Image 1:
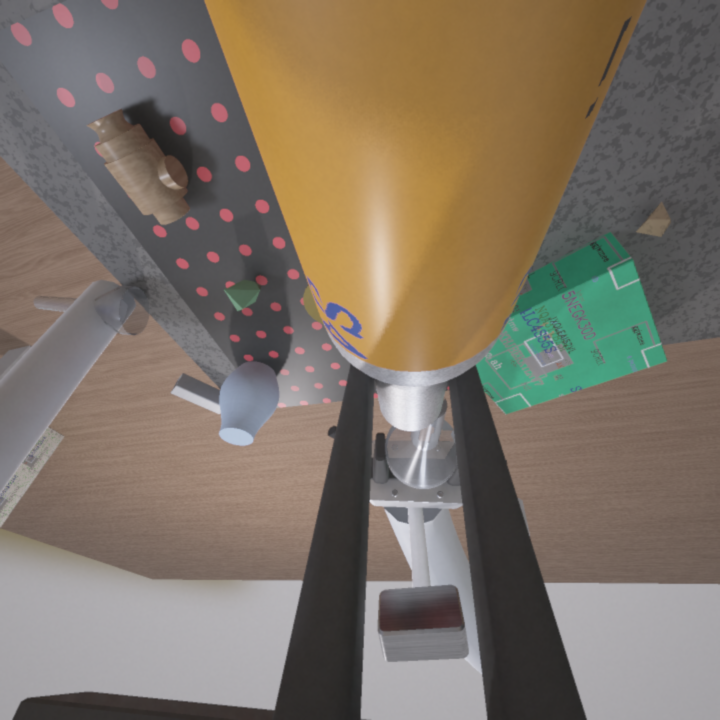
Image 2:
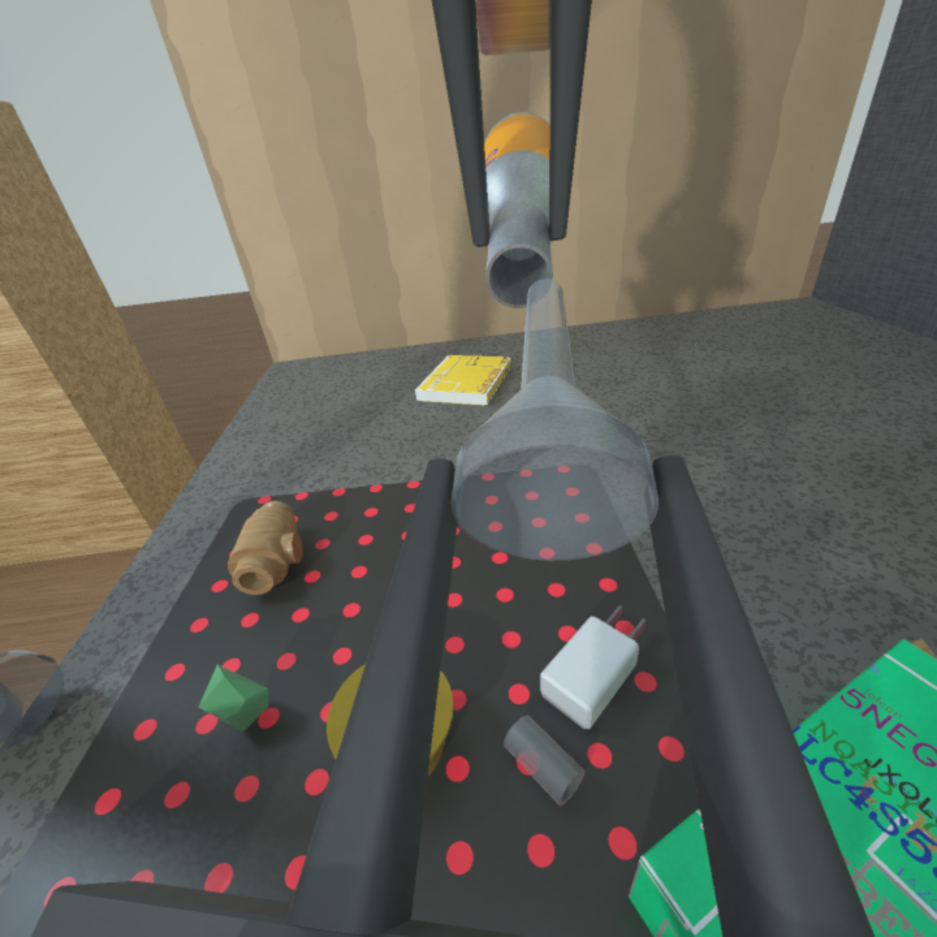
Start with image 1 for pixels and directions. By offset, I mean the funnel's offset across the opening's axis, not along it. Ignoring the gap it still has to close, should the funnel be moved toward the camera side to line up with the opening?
Yes
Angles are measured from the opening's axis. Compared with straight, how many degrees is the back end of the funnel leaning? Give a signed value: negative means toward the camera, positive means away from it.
+2°
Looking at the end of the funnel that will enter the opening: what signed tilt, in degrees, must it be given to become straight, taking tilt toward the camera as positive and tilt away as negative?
-2°
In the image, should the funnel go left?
Yes
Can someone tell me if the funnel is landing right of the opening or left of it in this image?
It's landing right of it.
